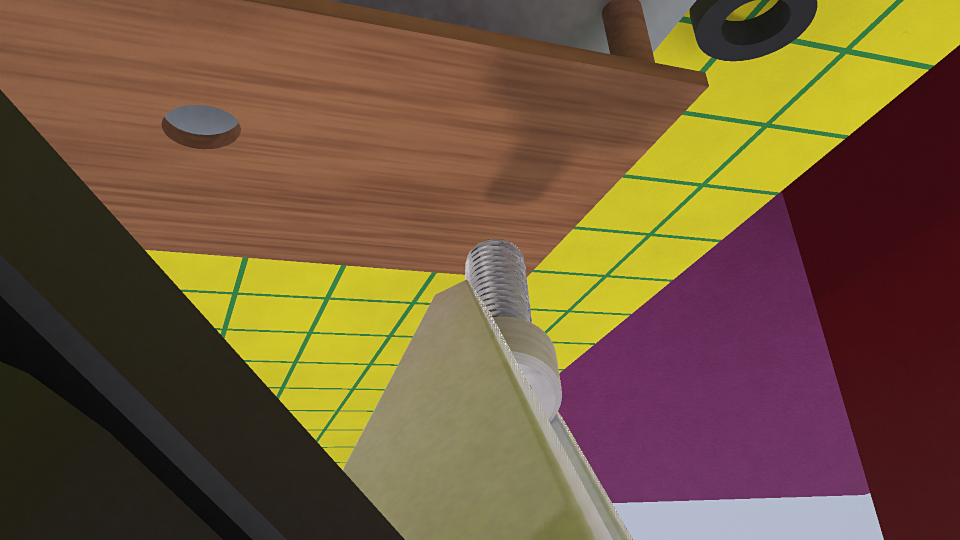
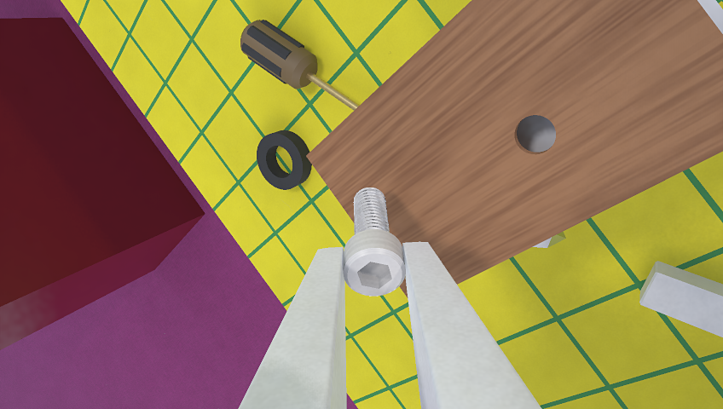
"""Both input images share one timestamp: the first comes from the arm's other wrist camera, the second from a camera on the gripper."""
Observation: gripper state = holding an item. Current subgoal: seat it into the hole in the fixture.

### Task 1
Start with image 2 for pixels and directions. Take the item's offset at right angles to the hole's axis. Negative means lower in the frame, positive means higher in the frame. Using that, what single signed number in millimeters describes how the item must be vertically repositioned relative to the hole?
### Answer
+18.8 mm
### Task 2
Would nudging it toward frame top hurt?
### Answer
No
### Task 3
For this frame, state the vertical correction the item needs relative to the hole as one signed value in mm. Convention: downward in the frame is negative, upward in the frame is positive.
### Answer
+18.8 mm
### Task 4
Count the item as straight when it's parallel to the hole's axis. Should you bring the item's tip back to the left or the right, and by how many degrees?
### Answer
The right, 30°
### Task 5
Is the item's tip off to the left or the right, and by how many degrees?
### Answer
The left, 30°
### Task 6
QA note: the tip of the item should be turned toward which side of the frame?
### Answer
Right
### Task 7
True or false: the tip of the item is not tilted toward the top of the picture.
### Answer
False
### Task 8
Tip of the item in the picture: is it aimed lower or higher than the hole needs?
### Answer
higher
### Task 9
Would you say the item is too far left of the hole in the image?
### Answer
Yes
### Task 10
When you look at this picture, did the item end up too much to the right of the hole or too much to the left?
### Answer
left
